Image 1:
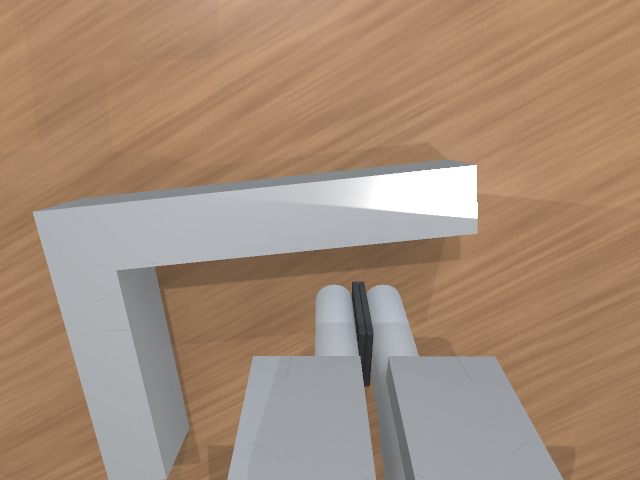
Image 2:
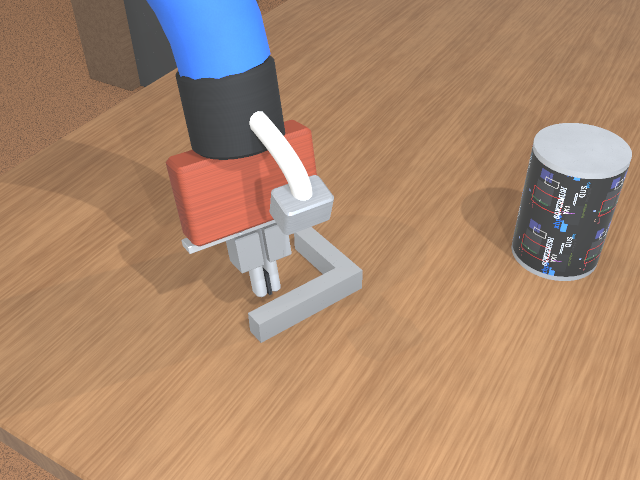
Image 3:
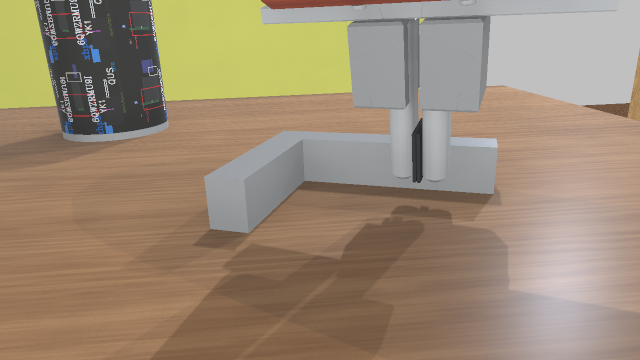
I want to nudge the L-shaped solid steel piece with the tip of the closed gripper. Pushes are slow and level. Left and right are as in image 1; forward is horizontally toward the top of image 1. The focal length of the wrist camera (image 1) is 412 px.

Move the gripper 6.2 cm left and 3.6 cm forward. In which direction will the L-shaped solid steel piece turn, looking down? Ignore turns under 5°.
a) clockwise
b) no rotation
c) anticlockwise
c
